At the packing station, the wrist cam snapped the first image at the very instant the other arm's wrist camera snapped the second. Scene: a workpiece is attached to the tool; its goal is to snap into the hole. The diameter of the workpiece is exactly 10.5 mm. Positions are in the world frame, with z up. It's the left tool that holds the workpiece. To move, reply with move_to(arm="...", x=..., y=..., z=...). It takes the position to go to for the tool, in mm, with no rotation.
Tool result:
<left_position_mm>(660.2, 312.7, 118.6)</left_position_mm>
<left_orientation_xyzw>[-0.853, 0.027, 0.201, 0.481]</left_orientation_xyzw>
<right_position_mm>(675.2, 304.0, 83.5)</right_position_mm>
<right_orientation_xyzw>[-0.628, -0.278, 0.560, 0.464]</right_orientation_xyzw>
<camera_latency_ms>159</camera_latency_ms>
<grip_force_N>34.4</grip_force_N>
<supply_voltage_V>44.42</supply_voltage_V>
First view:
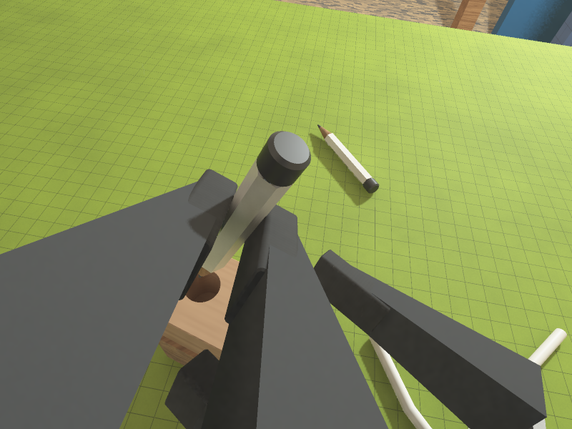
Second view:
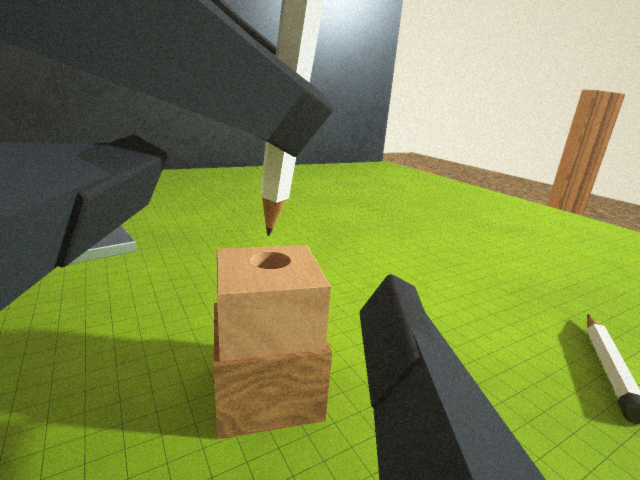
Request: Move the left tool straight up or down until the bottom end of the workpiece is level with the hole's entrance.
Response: move_to(arm="left", x=660.2, y=312.7, z=107.8)
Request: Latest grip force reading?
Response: 34.4 N
